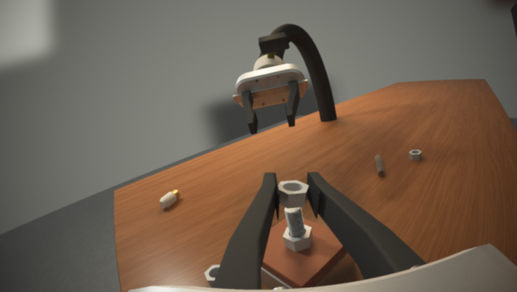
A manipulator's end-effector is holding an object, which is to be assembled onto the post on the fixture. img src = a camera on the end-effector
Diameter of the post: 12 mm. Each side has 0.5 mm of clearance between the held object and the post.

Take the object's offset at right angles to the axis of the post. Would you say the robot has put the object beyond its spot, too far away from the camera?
No
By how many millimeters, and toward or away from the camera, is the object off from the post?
3.7 mm toward the camera.
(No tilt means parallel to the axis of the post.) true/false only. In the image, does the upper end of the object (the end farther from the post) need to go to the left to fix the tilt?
true
